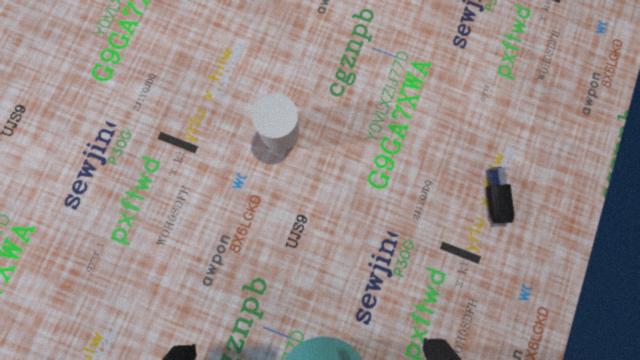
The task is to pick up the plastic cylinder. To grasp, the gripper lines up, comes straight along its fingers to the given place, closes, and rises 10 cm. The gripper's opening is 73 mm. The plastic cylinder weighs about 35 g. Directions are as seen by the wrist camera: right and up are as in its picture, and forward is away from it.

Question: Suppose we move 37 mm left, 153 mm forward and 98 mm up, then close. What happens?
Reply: It's held firmly, and lifts cleanly.

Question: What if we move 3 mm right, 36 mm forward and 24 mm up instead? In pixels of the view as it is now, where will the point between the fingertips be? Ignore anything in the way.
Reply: [319, 247]

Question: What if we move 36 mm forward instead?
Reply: [313, 301]

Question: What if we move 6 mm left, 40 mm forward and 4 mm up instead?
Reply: [301, 289]

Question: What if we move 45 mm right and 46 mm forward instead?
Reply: [408, 293]

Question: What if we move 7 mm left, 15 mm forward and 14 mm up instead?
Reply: [293, 285]
